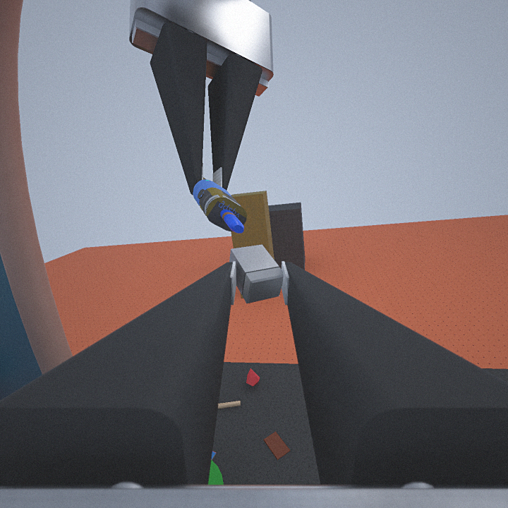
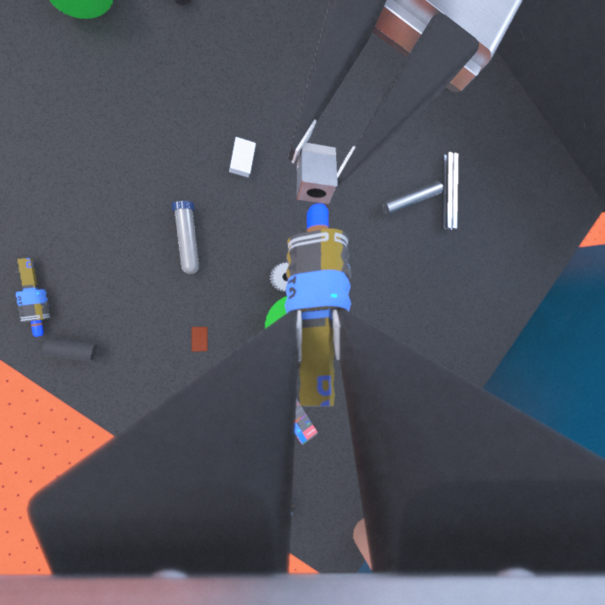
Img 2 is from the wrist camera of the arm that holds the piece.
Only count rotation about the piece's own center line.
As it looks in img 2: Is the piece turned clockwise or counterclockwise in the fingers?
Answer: Counterclockwise

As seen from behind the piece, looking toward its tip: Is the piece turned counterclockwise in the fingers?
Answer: Yes

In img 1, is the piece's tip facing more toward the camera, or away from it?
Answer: Toward
